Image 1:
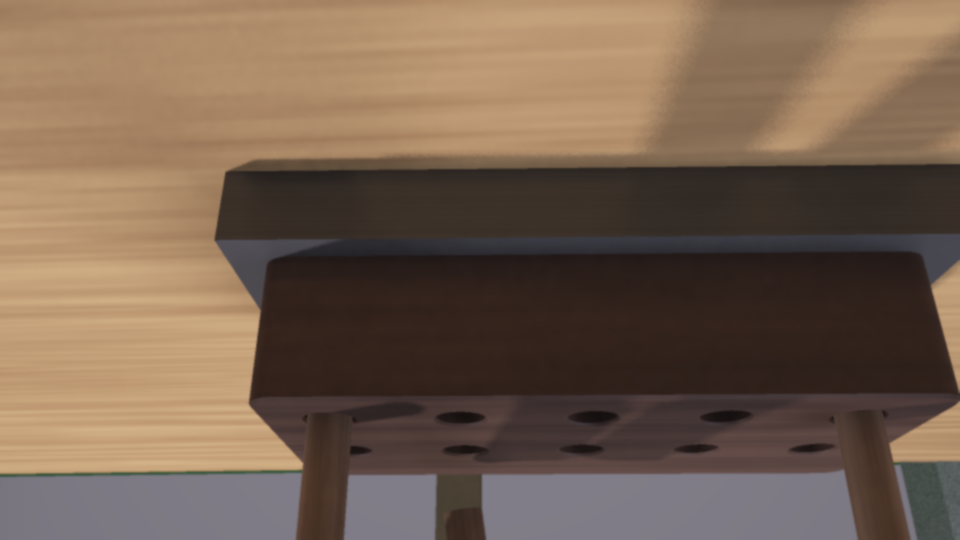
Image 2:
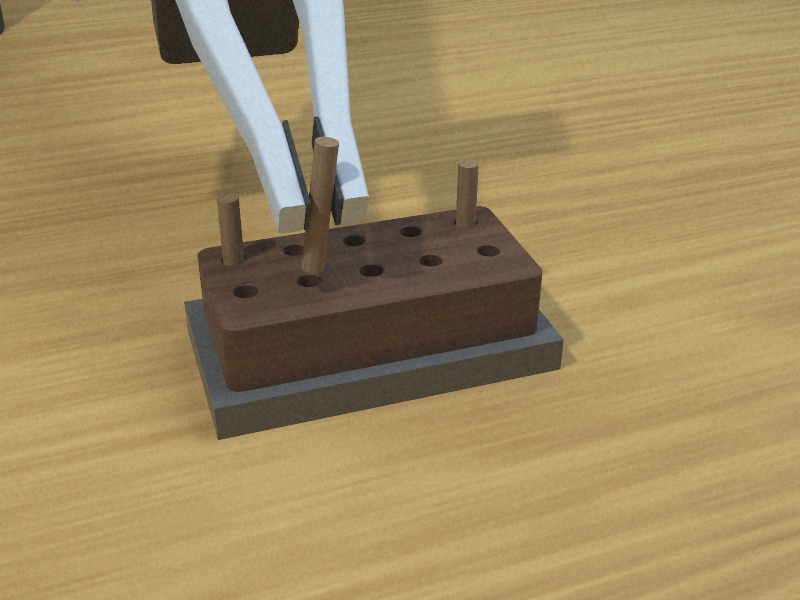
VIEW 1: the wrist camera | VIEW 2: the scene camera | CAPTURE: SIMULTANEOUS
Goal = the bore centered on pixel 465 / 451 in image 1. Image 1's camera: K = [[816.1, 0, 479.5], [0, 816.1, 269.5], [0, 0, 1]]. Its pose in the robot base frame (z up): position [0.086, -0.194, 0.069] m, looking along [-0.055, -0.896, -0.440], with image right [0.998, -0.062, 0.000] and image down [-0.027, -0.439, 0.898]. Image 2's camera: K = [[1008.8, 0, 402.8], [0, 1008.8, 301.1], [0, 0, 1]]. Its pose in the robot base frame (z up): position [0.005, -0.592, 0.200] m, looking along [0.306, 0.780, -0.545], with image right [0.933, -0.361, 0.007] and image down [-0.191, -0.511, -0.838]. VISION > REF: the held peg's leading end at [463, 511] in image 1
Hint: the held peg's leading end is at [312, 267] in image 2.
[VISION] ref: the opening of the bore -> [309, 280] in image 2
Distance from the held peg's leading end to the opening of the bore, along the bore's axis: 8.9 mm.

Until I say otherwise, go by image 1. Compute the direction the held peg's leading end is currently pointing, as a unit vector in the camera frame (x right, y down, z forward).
[-0.14, -0.90, 0.41]
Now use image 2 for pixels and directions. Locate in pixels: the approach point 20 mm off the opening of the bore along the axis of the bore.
[306, 223]
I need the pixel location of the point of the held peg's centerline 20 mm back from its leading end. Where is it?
[319, 208]
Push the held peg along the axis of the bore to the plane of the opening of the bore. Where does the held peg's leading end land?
[313, 292]
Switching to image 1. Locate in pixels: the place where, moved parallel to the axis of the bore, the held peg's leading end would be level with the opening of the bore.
[463, 460]
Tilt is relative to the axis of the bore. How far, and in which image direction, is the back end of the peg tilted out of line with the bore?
7.9° to the right
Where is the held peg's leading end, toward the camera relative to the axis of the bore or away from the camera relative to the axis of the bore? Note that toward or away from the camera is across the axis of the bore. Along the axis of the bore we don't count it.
Away
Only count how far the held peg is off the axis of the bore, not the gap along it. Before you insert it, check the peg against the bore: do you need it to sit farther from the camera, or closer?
Closer
